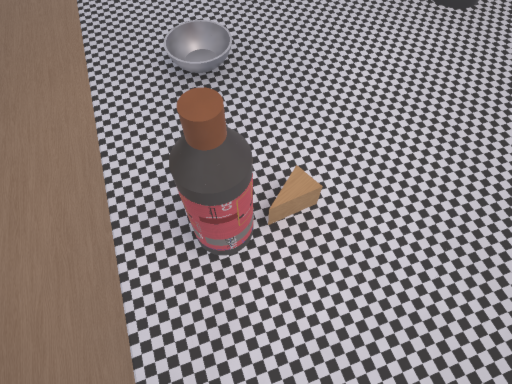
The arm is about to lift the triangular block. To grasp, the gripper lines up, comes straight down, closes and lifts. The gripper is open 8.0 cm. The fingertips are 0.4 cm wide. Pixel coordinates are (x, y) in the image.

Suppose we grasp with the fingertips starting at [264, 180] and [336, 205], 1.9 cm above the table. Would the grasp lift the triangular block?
Yes

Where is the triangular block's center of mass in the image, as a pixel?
[294, 195]
